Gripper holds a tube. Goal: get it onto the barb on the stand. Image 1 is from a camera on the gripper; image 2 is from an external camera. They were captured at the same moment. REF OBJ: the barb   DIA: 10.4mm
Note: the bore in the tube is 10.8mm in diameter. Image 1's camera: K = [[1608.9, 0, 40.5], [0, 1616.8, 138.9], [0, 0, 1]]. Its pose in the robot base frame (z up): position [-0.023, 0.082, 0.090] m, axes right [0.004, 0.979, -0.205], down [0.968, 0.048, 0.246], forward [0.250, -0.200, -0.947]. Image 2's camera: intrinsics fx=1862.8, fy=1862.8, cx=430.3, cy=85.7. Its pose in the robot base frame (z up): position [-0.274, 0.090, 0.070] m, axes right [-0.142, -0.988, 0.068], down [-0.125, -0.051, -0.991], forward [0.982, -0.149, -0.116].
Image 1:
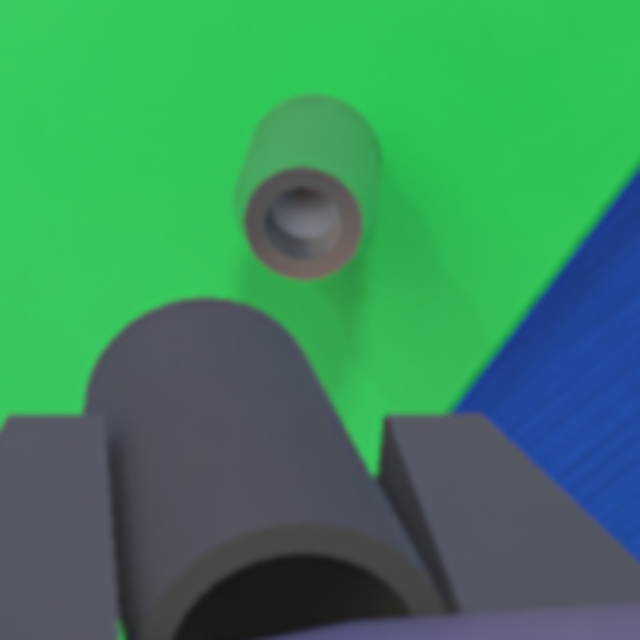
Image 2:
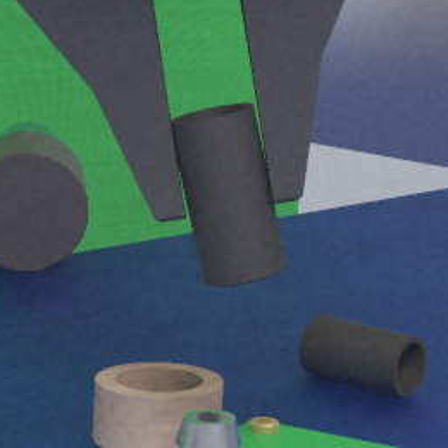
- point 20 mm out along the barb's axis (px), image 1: [284, 328]
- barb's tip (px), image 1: [302, 223]
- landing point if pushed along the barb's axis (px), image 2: [237, 409]
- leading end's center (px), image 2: [245, 274]

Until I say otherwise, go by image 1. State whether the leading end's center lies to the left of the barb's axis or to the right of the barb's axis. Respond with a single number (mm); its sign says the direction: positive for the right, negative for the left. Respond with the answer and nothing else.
-3.7

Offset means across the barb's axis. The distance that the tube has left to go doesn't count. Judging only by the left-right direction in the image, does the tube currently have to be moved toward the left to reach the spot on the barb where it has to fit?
No
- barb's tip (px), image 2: [209, 417]
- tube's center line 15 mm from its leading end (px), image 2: [226, 182]
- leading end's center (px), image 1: [199, 406]
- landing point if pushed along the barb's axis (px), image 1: [234, 278]
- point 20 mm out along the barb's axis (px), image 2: [216, 292]

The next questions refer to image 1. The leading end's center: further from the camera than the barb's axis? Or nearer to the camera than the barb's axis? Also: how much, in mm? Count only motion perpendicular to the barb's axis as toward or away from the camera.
further, 5.0 mm
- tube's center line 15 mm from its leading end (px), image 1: [246, 536]

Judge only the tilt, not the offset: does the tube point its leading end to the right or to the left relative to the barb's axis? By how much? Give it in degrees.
left, 15°

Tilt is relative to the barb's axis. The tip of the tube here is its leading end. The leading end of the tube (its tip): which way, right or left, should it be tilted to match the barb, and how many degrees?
Right, 15°

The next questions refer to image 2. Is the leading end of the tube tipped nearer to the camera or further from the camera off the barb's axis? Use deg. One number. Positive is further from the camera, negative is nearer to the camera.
0
